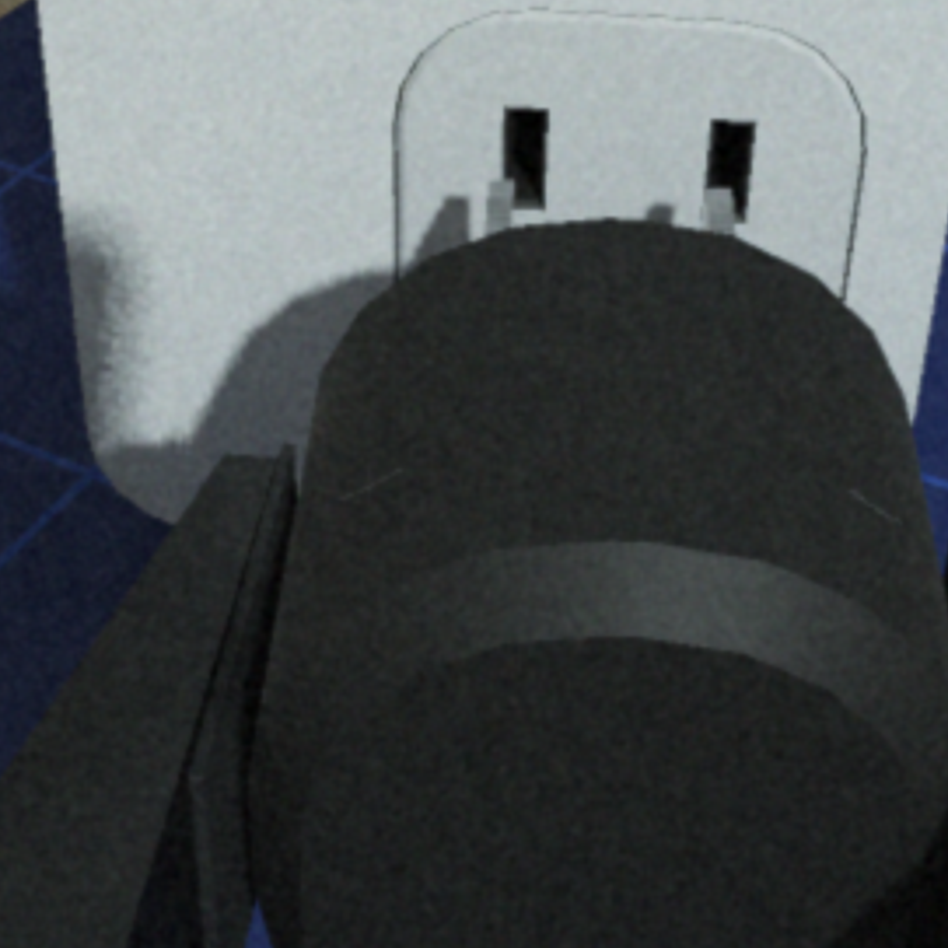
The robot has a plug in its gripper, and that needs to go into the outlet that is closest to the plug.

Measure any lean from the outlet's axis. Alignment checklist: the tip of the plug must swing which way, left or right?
right
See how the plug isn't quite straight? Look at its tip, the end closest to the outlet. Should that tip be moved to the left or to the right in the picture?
Right
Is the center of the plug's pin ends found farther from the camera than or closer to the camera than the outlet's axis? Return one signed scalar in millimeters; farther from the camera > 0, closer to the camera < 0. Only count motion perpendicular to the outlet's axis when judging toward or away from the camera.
0
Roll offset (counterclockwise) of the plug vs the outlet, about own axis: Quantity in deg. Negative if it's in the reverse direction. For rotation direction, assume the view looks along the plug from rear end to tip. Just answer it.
0
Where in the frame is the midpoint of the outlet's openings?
[621, 233]
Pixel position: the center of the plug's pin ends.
[602, 294]
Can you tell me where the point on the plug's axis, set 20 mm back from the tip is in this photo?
[603, 519]
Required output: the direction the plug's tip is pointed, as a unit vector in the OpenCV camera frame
[0.04, -0.54, 0.84]
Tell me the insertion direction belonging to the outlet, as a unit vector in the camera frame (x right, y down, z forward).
[0.08, -0.55, 0.83]
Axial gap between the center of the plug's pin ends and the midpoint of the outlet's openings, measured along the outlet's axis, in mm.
7 mm
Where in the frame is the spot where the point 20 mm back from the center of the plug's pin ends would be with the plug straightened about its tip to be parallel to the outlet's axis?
[587, 521]
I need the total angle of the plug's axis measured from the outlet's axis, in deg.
2
